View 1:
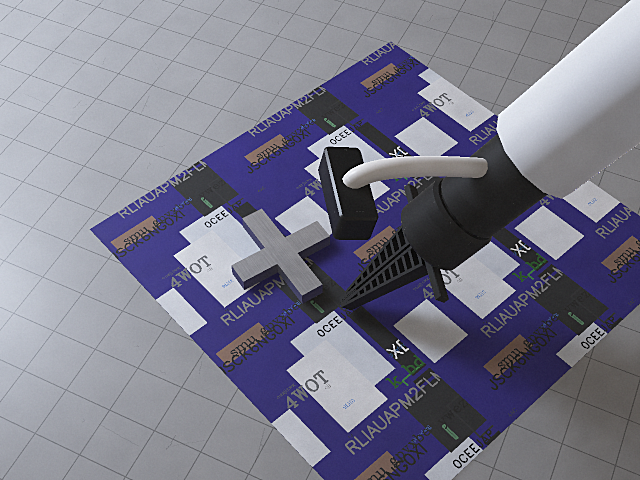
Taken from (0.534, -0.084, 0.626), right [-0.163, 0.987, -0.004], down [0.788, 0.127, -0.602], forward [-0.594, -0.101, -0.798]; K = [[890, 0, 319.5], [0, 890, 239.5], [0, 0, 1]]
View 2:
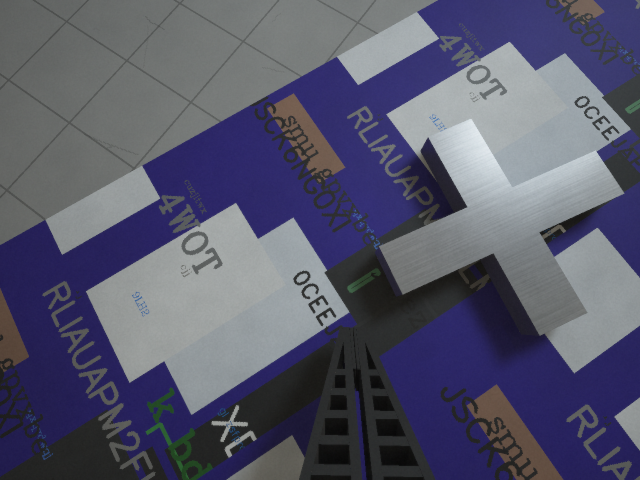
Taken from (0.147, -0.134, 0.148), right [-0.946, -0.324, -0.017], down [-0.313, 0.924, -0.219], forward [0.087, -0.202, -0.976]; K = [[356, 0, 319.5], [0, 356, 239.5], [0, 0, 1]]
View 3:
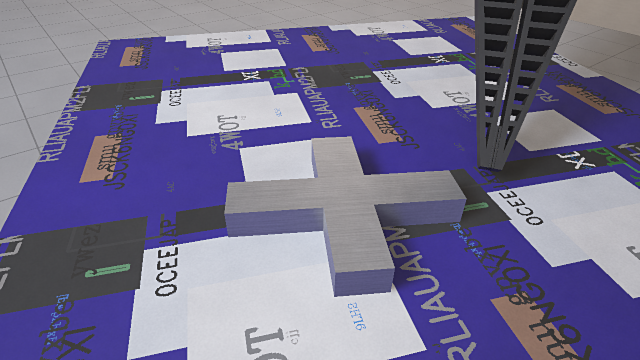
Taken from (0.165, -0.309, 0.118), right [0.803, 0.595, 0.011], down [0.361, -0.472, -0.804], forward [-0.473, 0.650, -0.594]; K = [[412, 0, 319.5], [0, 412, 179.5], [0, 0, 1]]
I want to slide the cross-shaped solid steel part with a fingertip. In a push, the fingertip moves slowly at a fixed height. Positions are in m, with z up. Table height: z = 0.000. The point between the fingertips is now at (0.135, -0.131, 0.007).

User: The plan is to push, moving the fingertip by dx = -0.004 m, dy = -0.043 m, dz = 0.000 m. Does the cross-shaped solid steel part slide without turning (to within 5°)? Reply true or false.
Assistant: false

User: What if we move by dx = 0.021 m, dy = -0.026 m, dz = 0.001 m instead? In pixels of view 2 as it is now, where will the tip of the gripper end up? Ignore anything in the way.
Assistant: (323, 255)

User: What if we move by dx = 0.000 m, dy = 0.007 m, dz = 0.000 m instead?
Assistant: (346, 356)

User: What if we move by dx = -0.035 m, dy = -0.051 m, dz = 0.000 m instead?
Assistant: (474, 243)
